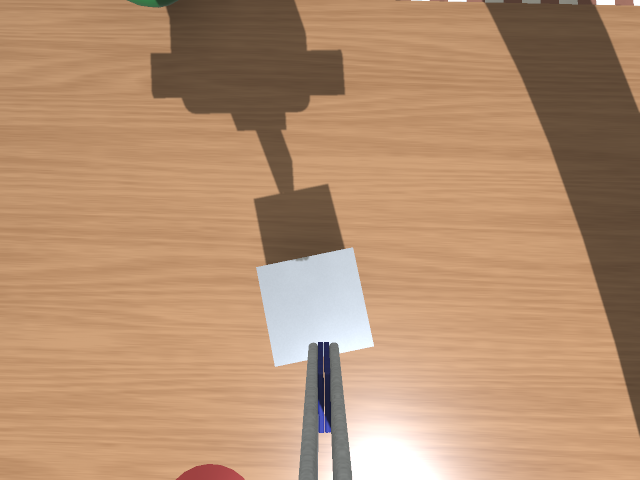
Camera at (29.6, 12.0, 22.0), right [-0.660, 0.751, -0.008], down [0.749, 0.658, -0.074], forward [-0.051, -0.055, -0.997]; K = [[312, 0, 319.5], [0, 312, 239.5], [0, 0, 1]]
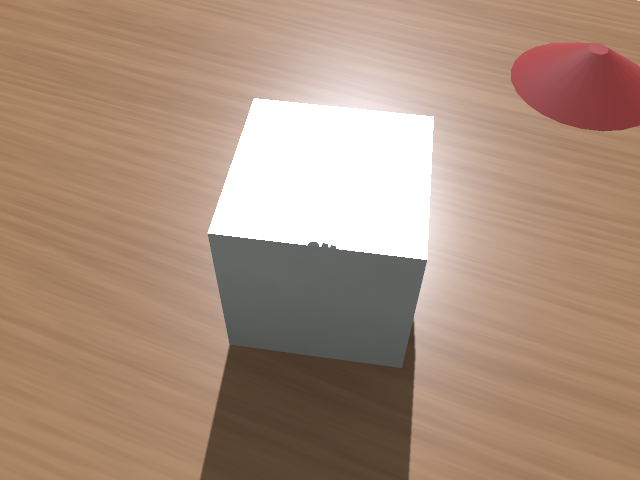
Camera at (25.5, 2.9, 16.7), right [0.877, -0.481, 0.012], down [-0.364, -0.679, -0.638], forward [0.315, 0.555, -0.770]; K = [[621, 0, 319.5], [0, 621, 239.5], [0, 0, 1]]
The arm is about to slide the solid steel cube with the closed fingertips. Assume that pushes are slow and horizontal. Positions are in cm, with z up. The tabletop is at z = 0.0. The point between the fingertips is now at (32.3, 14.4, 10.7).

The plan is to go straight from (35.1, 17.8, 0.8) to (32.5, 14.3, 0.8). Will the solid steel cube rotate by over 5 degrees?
No.
